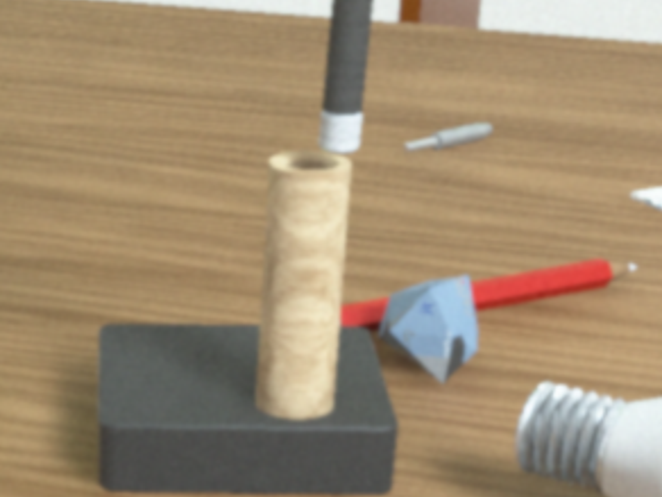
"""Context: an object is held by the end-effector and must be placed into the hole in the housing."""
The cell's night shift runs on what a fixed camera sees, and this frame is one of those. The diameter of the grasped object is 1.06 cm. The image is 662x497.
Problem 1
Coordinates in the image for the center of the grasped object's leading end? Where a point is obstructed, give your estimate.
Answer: (338, 149)

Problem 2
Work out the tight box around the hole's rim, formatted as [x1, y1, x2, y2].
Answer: [285, 155, 334, 169]

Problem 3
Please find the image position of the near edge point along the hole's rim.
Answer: (309, 169)

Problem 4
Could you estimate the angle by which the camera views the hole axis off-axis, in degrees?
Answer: 74°

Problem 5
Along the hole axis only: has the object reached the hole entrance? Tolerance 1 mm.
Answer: no

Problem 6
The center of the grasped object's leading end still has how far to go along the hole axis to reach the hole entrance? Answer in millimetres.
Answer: 4.8 mm

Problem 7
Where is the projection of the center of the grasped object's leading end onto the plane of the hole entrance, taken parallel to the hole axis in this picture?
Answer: (336, 166)

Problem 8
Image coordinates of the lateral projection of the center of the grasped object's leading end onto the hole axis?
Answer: (311, 144)

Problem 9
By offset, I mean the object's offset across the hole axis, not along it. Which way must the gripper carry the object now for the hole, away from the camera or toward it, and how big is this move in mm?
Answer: Away from the camera, 3.3 mm.

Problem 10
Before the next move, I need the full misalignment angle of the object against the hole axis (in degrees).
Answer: 2°
